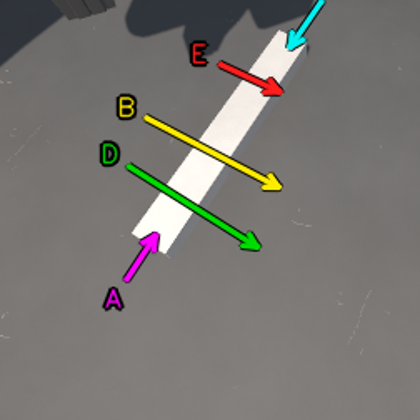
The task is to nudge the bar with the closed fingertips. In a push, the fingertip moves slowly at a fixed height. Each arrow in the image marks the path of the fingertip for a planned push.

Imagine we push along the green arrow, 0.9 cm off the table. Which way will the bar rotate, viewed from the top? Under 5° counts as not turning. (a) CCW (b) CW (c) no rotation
a
